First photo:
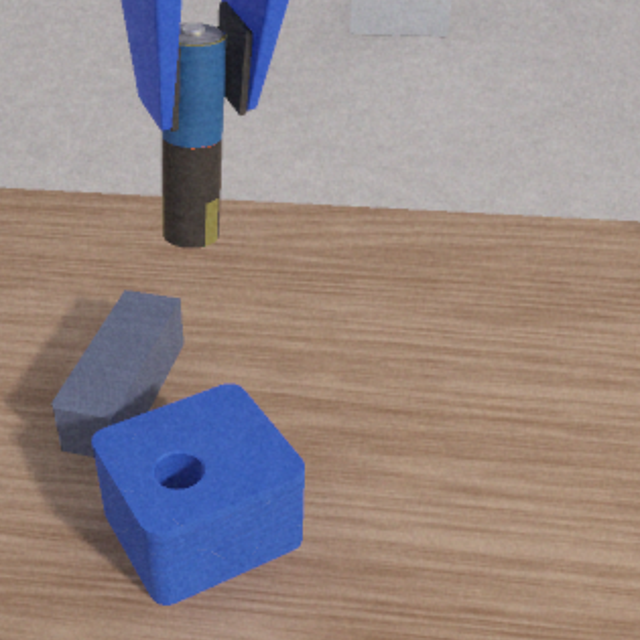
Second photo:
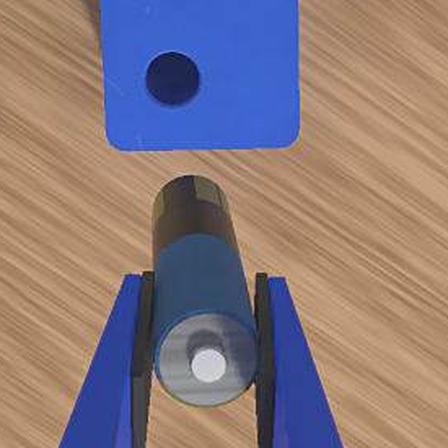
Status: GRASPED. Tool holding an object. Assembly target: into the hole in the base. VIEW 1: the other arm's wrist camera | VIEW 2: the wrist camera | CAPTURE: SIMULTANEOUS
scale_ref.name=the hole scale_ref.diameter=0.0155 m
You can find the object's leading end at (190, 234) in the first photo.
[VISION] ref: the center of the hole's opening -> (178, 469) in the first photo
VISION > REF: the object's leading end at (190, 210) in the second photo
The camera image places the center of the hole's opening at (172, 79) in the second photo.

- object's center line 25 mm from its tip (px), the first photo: (191, 141)
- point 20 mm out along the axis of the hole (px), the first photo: (174, 423)
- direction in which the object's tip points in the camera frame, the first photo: [-0.03, 0.77, 0.64]
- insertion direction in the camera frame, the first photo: [0.04, 0.75, 0.66]
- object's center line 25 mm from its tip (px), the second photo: (197, 272)
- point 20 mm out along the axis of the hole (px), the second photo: (168, 97)
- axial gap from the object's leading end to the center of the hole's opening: 8.56 cm
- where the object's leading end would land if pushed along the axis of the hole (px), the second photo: (199, 94)
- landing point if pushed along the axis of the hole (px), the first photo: (206, 470)
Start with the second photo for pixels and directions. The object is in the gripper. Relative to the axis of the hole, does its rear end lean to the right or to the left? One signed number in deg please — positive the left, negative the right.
-4
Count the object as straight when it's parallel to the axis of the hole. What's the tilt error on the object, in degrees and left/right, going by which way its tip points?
4° left
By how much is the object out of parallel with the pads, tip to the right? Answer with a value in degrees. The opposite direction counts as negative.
-4
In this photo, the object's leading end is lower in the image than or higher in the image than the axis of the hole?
lower
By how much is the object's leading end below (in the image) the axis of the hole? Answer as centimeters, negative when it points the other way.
0.44
